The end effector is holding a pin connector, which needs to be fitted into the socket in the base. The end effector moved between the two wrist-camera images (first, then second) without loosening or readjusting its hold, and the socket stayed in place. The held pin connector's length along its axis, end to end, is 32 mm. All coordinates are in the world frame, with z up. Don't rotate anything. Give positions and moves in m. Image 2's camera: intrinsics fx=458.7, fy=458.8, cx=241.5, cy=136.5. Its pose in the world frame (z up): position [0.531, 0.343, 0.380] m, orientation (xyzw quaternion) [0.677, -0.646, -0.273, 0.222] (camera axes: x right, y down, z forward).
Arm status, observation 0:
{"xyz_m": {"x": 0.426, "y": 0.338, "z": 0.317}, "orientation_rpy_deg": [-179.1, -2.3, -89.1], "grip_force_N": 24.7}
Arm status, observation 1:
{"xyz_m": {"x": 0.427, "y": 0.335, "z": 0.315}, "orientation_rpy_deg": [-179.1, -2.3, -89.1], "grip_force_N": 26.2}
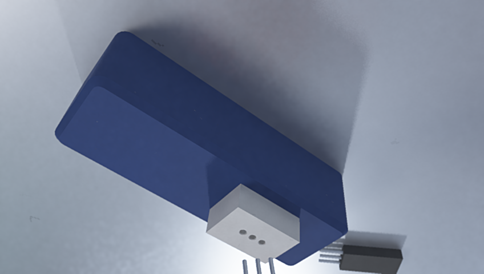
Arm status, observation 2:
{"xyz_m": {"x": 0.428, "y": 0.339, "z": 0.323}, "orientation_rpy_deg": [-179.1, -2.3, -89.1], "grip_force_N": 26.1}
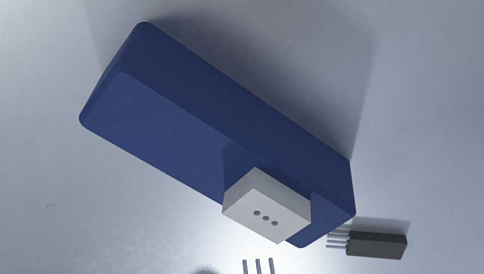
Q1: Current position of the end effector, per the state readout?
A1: {"x": 0.428, "y": 0.339, "z": 0.323}
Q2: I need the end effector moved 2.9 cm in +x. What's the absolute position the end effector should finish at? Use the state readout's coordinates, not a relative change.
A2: {"x": 0.457, "y": 0.339, "z": 0.323}
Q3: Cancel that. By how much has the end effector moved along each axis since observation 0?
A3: {"x": 0.002, "y": 0.001, "z": 0.006}
